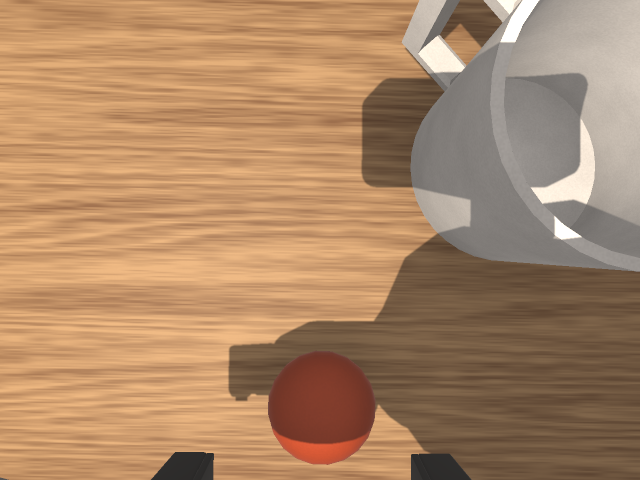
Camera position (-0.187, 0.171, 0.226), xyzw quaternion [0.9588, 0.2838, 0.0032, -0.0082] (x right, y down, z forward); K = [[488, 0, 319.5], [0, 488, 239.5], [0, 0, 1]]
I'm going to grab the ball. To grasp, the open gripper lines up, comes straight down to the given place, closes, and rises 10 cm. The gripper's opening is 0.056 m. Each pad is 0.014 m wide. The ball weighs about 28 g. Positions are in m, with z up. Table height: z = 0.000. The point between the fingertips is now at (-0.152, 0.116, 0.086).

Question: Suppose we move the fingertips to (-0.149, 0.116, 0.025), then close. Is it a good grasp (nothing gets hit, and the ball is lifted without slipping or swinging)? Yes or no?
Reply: Yes

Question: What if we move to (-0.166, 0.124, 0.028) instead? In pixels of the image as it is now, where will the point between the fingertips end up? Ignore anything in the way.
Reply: (295, 372)

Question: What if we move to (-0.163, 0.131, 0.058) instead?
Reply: (310, 383)
